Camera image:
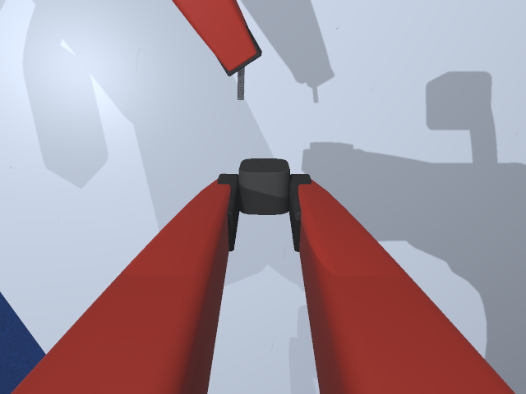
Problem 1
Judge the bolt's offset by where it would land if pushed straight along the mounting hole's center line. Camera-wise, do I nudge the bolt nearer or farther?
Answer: farther
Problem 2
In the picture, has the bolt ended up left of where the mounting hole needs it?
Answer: Yes
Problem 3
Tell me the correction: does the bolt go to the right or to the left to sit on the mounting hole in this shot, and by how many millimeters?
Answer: To the right, 7.6 millimeters
